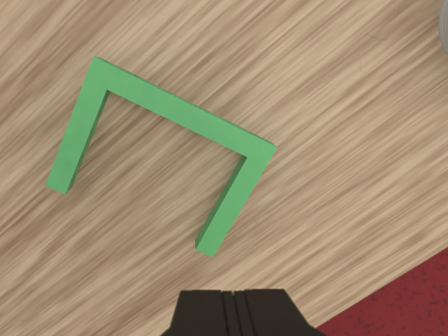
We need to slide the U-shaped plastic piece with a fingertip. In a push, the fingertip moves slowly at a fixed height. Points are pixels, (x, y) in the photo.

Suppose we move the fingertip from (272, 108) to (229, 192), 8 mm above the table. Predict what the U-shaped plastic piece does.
It slides, and turns clockwise by about 35° (seen from above).
